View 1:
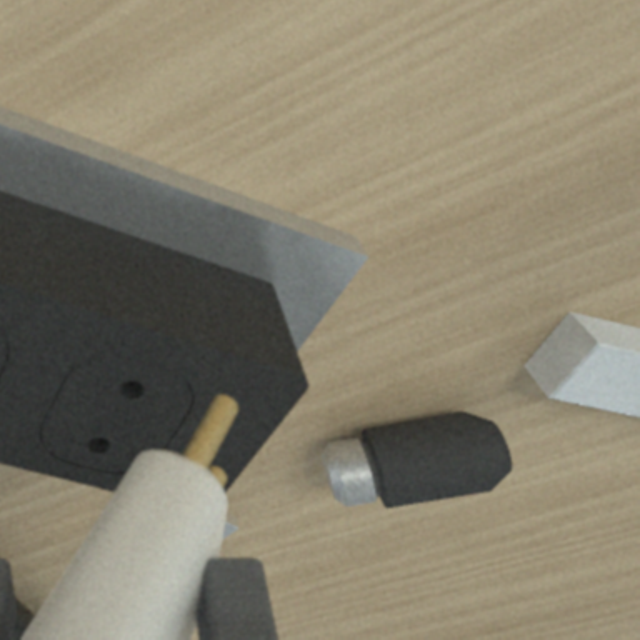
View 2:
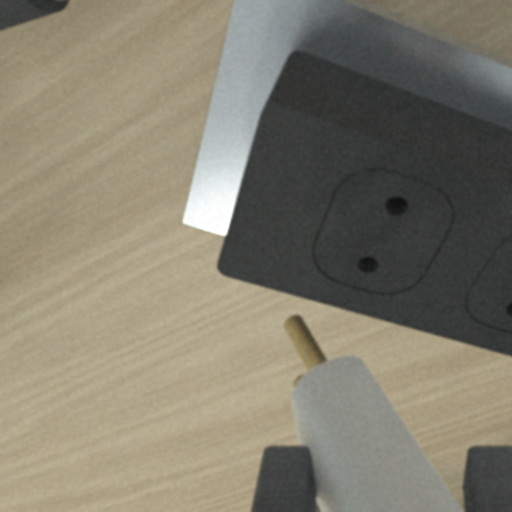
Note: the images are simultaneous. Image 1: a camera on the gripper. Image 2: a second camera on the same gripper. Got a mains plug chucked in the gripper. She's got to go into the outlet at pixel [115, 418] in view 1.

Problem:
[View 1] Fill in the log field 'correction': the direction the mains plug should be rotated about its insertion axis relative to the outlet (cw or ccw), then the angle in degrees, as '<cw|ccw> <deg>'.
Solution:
cw 22
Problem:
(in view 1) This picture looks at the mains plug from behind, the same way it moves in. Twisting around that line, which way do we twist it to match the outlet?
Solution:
Clockwise.
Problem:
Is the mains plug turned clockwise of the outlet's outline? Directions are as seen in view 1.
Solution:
No.
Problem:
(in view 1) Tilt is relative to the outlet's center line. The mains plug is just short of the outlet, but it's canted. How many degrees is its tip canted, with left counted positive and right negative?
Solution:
-30°
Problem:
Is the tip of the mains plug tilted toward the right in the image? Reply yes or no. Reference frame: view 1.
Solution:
yes
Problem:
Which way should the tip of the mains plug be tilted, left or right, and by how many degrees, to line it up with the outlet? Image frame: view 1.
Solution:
Left, 30 degrees
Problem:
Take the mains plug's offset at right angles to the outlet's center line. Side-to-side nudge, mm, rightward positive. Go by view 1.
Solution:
-21 mm
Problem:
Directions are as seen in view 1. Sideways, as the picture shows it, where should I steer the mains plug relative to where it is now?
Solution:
Further left
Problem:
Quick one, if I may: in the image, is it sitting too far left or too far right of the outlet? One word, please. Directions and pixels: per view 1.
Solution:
right
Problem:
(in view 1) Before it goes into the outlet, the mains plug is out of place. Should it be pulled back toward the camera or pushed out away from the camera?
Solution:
Pushed out
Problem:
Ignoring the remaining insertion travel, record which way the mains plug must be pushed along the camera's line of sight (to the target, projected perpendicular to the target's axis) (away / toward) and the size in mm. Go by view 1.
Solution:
Away, 15 mm
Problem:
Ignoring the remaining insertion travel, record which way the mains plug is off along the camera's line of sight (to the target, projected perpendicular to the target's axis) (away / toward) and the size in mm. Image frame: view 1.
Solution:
Toward, 15 mm
